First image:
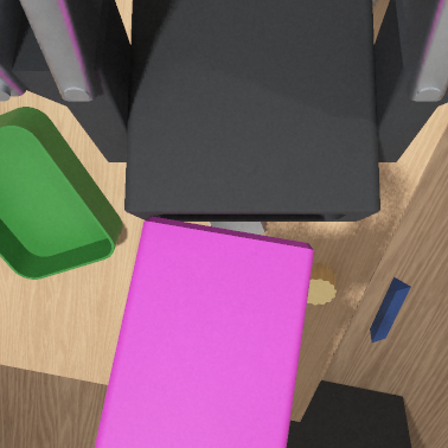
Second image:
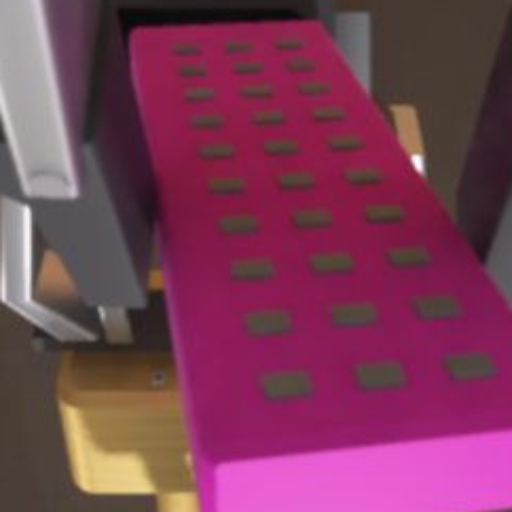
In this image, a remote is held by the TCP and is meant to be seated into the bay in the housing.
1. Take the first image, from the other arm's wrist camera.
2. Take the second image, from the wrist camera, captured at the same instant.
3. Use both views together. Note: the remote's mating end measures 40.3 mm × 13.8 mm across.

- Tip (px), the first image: (230, 232)
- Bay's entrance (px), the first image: (252, 216)
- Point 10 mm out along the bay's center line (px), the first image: (252, 258)
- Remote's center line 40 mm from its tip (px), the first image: (198, 408)
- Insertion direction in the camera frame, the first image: [0.00, -0.98, 0.17]
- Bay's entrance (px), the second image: (203, 49)
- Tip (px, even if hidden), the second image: (227, 54)
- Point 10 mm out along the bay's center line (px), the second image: (200, 61)
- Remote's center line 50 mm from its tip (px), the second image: (265, 150)
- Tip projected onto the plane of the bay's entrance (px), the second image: (227, 49)
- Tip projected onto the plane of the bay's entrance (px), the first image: (230, 216)
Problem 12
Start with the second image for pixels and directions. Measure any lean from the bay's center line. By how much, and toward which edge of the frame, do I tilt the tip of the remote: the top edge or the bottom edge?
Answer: 5° toward the bottom edge
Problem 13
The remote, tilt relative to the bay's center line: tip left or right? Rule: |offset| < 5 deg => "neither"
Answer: Left
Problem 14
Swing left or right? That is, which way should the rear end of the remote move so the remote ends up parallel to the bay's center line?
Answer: Left
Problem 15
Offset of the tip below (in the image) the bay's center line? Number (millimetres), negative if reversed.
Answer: +0.2
